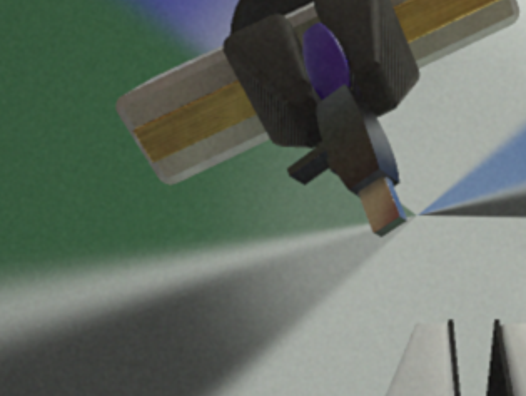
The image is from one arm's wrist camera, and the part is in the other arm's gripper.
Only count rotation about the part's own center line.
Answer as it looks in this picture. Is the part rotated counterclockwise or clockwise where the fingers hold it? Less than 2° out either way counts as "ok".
Counterclockwise
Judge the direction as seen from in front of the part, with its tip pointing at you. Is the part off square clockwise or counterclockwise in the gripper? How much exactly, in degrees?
Counterclockwise, 18°
